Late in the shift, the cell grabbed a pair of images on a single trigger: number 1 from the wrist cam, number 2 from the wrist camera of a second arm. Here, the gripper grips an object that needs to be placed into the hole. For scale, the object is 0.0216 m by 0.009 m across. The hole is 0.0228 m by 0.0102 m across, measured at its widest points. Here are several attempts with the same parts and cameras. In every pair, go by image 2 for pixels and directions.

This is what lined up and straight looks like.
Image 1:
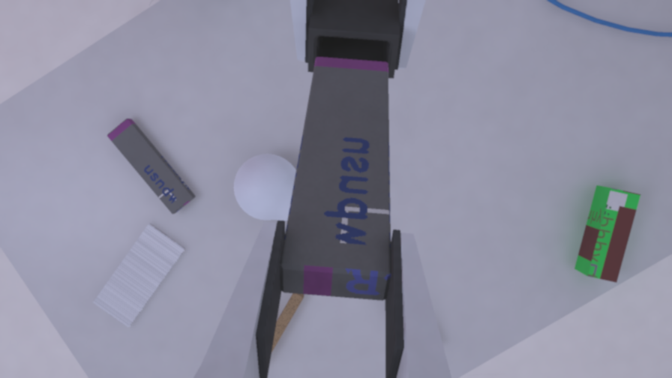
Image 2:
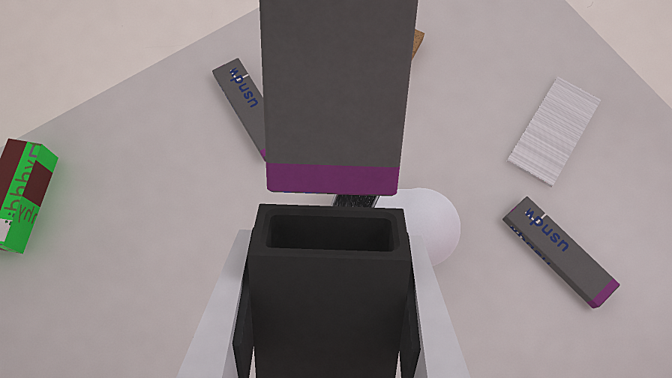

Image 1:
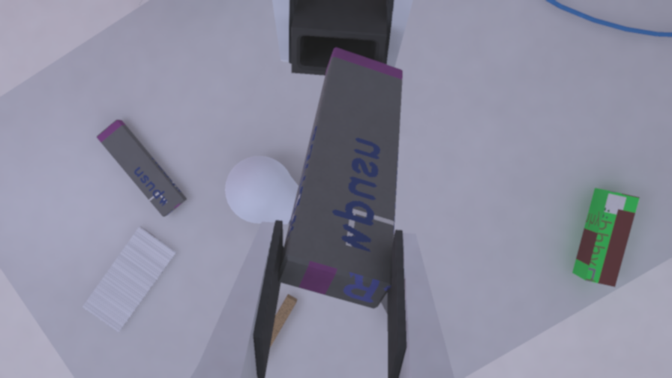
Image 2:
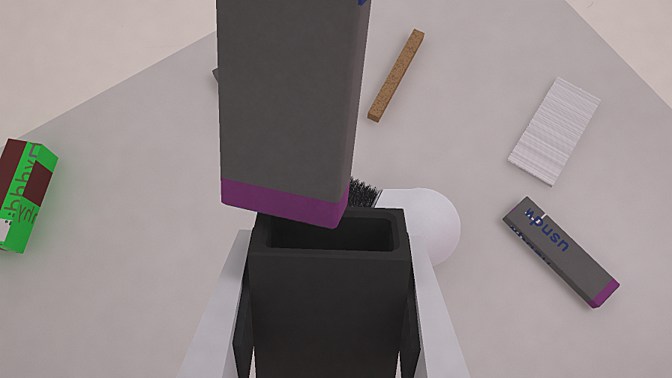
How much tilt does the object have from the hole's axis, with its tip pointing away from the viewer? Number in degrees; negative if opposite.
-1
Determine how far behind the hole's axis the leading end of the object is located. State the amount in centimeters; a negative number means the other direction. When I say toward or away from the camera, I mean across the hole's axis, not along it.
0.30
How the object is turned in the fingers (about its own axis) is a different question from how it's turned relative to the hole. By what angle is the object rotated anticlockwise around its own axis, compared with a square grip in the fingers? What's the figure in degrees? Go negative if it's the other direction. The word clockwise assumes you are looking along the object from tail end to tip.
-14
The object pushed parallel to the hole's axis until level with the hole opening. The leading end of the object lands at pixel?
[285, 218]
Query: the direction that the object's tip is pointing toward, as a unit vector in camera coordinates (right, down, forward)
[-0.09, 0.85, 0.53]

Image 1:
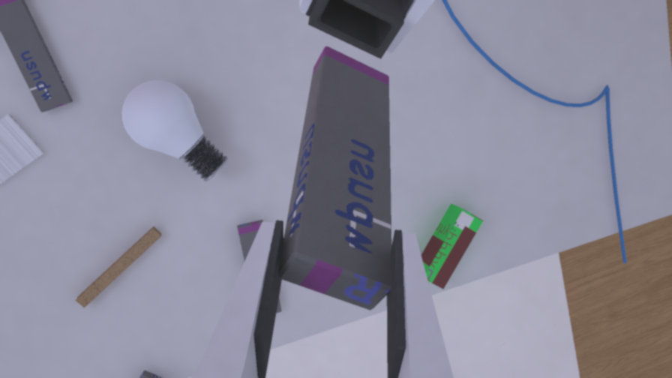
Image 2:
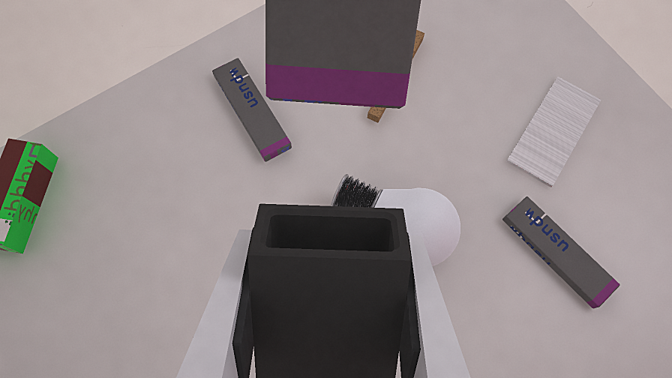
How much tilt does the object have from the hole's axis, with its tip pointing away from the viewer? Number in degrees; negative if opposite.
1
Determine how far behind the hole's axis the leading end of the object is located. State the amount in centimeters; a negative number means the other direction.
0.21
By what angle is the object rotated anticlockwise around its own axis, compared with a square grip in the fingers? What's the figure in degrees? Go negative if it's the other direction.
-24
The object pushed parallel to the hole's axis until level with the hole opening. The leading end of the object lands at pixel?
[331, 222]
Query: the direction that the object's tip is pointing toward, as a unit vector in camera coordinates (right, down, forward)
[-0.07, 0.83, 0.55]

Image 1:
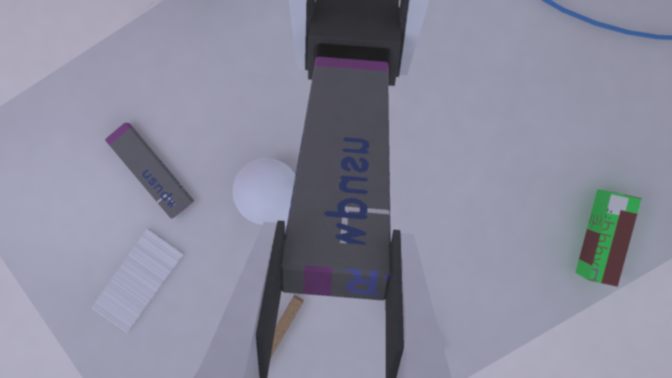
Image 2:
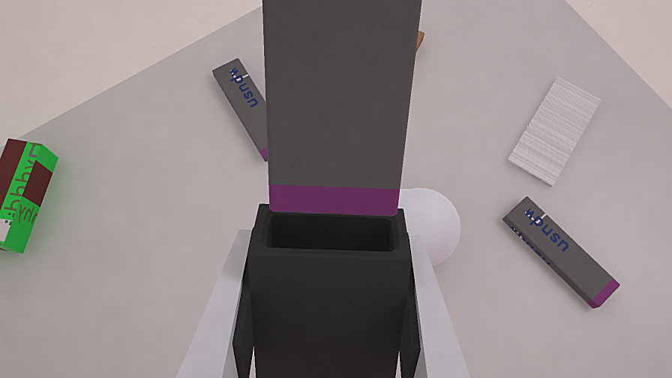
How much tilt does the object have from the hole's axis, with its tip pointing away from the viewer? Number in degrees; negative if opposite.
0
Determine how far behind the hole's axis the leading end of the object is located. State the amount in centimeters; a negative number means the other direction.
-0.04
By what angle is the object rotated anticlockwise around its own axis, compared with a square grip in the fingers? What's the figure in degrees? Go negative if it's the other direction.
0
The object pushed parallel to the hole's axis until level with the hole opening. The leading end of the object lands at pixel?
[332, 230]
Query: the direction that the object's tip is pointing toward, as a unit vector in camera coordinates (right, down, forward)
[-0.04, 0.84, 0.54]
